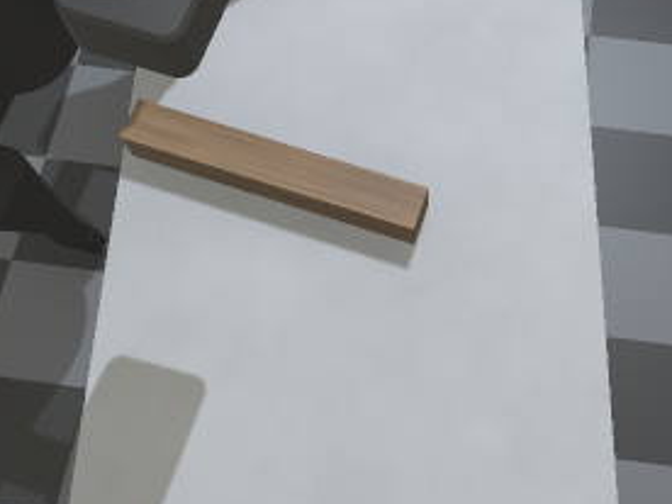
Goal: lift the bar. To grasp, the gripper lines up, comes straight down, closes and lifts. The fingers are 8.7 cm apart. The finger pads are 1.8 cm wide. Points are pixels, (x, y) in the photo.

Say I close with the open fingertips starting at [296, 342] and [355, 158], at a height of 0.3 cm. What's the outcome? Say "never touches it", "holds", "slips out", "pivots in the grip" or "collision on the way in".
holds
